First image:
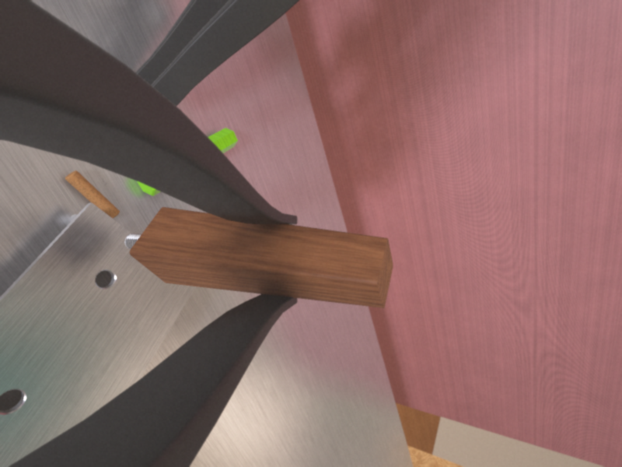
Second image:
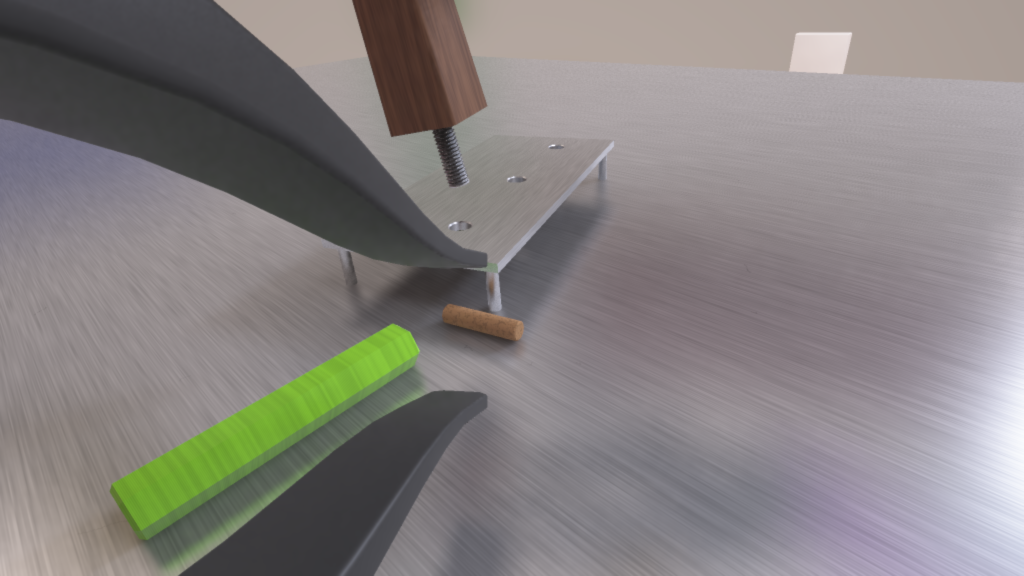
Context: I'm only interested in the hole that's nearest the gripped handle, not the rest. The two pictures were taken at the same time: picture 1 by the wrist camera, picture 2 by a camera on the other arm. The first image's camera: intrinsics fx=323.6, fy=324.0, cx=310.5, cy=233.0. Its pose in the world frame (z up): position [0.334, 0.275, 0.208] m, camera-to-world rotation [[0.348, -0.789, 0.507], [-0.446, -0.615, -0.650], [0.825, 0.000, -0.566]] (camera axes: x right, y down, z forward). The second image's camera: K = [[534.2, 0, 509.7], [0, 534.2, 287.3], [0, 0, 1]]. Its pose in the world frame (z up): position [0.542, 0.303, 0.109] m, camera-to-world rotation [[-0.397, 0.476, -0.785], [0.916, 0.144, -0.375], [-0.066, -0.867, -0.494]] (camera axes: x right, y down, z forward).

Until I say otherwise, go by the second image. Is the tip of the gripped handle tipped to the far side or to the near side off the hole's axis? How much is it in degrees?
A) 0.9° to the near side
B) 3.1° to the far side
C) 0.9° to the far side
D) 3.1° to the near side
D
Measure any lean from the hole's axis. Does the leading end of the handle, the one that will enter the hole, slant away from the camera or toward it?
toward
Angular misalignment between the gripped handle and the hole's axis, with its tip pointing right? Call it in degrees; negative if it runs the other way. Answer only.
10.0
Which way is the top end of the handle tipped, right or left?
It's tipped left.
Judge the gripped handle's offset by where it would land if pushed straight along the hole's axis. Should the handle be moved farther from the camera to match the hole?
Yes
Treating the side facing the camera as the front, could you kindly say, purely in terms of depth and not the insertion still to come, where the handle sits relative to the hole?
In front of it
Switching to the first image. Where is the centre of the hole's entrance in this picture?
[105, 279]
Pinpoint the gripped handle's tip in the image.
[131, 241]
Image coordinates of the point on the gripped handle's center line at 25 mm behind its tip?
[168, 246]
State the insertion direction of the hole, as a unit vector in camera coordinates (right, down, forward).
[-0.82, 0.00, 0.57]
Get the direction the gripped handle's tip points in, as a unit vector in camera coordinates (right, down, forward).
[-0.90, -0.07, 0.42]
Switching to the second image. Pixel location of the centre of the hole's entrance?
[460, 225]
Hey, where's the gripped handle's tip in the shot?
[459, 184]
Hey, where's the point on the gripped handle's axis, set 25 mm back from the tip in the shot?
[438, 114]
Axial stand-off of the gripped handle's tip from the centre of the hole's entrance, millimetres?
24 mm
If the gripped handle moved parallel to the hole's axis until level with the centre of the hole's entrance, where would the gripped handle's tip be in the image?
[466, 245]
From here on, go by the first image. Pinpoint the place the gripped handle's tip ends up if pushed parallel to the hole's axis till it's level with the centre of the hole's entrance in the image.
[108, 240]
